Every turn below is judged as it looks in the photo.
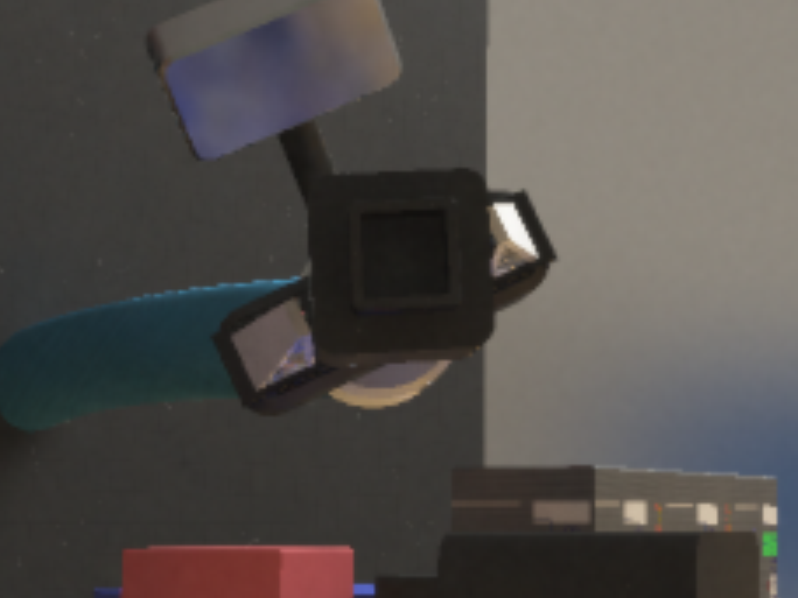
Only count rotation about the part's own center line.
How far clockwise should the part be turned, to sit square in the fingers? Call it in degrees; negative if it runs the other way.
-22
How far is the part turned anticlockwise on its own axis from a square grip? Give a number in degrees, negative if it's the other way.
-22
